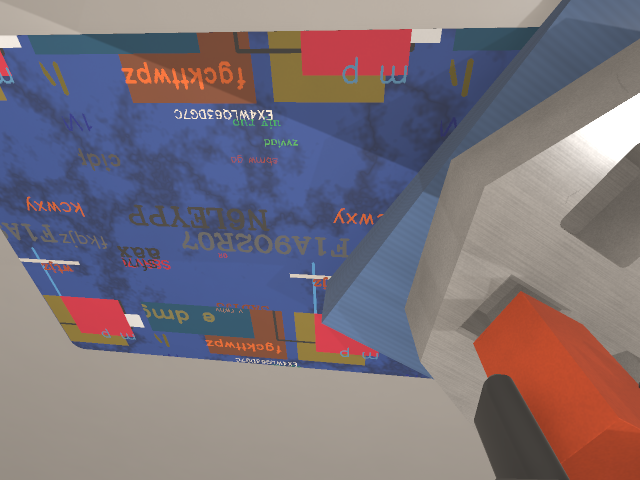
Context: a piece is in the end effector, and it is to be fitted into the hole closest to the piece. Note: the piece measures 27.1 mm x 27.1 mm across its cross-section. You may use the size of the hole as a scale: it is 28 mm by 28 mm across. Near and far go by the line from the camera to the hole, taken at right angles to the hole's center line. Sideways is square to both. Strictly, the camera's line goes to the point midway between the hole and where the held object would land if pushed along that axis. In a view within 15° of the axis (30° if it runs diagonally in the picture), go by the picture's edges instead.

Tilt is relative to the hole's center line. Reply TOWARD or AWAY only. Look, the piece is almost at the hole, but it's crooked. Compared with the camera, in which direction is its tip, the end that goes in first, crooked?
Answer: AWAY
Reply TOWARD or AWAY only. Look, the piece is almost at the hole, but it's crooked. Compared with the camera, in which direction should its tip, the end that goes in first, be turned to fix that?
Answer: TOWARD
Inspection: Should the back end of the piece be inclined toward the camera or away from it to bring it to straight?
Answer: The back end should be inclined 5° away from the camera.
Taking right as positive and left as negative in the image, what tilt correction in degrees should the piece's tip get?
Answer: -2°
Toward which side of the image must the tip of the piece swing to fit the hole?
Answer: Left
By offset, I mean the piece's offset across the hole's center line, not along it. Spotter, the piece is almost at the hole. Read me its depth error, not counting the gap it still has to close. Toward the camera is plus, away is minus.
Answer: +2 mm
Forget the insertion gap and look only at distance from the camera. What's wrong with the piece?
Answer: Too close to the camera.
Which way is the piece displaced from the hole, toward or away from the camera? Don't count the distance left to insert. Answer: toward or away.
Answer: toward
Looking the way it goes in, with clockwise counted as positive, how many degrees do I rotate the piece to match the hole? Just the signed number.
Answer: +4
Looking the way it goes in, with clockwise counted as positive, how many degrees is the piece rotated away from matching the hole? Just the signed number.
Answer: -4
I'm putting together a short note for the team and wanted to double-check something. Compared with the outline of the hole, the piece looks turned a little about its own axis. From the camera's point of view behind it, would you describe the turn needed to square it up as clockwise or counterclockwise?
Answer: Clockwise
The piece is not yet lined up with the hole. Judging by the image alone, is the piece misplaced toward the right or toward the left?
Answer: Toward the right
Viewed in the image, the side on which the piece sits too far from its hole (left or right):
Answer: Right
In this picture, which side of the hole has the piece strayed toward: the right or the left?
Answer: It has strayed toward the right.
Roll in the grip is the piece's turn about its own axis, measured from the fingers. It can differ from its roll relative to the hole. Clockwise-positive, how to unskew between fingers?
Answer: -28°
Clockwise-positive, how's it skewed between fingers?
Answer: +28°
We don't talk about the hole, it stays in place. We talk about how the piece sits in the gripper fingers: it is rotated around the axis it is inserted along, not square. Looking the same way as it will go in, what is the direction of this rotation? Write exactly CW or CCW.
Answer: CW
